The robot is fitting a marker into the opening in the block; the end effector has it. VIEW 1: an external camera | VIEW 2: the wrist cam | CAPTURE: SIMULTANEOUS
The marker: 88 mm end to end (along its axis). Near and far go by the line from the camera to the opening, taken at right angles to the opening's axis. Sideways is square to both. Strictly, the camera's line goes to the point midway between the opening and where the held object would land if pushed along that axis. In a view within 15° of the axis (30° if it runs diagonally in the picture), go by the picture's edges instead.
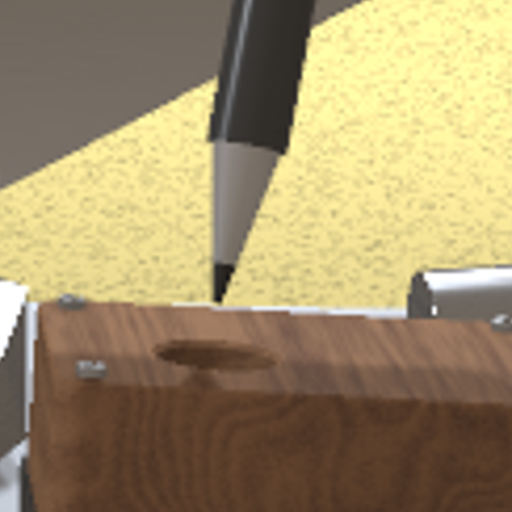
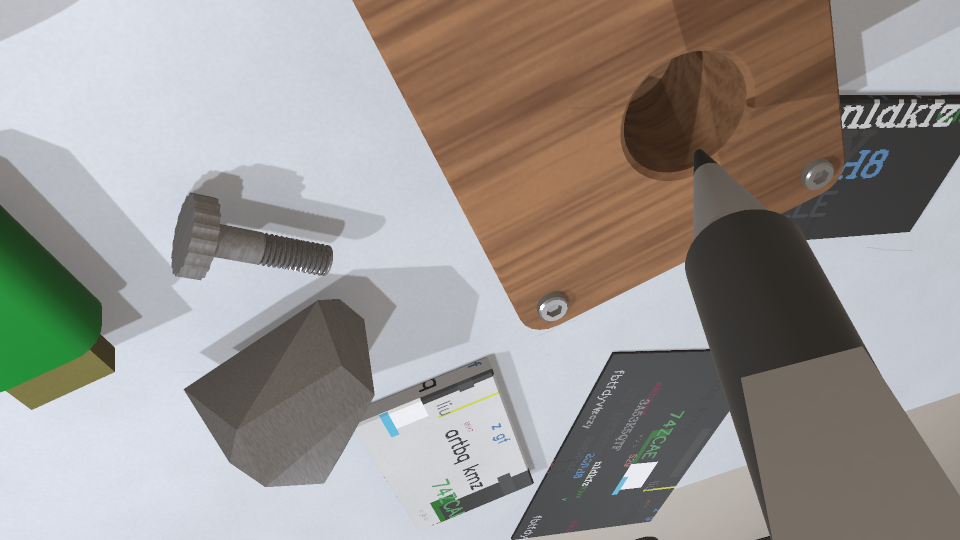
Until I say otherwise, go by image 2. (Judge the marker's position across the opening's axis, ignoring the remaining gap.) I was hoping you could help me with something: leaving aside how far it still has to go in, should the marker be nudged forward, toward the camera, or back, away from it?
back

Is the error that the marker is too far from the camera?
No

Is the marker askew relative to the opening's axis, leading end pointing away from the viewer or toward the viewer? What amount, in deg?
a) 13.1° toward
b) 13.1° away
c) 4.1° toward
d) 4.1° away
b

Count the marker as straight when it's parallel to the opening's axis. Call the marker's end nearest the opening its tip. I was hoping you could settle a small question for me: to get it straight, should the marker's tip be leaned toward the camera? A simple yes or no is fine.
Yes

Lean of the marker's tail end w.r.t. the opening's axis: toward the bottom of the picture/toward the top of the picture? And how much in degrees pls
Down, 10.0°

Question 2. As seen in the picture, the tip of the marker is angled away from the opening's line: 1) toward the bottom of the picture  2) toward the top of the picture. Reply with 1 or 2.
2
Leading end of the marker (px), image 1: (217, 303)
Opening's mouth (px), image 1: (216, 354)
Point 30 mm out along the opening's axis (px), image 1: (231, 166)
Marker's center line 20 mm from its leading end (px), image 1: (240, 177)
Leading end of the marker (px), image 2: (699, 153)
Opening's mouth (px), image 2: (688, 117)
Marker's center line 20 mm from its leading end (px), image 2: (734, 235)
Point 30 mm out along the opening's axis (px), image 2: (811, 236)
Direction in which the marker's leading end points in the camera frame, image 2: [0.01, -0.59, 0.81]
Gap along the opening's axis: 7.7 mm
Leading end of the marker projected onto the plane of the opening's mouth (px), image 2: (673, 127)
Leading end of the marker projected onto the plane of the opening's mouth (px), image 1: (213, 351)
